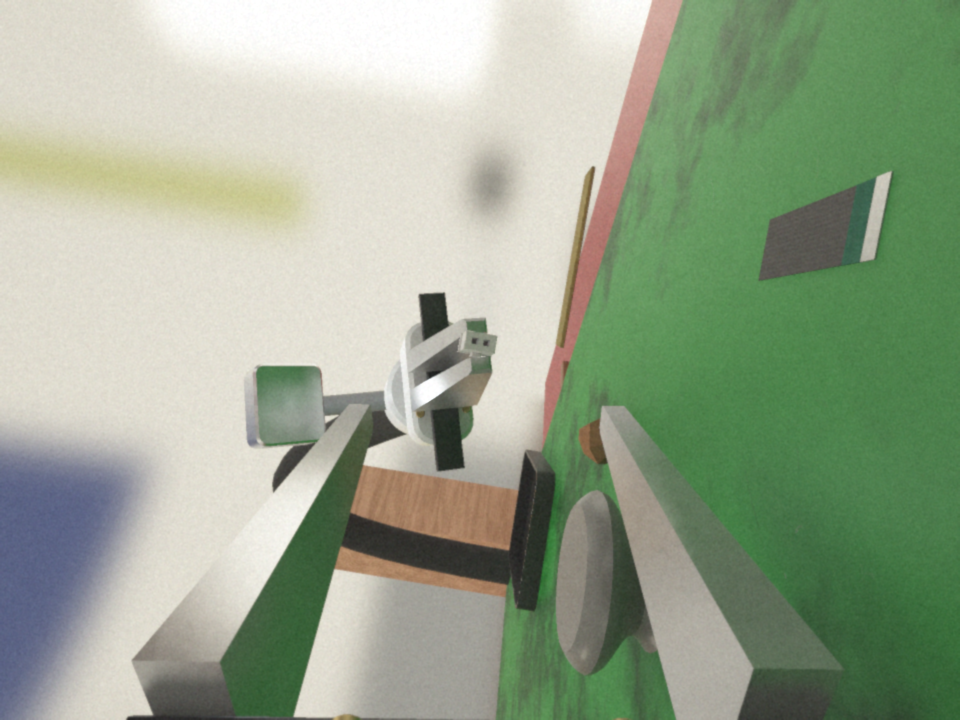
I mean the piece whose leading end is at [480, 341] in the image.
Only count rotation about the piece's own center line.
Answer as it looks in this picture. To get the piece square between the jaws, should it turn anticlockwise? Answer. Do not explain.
Yes
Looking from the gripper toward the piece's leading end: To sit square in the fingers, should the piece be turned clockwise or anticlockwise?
Clockwise
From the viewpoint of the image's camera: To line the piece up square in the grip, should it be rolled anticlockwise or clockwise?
Anticlockwise
